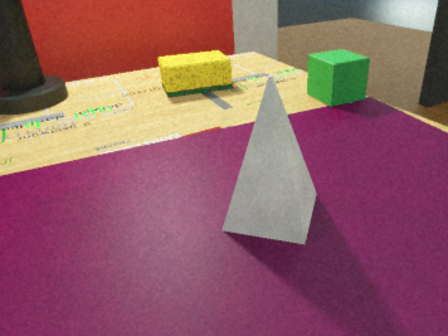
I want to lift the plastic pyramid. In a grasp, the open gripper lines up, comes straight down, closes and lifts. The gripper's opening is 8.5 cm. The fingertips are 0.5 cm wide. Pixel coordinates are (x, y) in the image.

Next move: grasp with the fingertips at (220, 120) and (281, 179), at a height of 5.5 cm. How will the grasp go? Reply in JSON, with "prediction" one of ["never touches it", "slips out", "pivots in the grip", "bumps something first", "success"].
{"prediction": "slips out"}
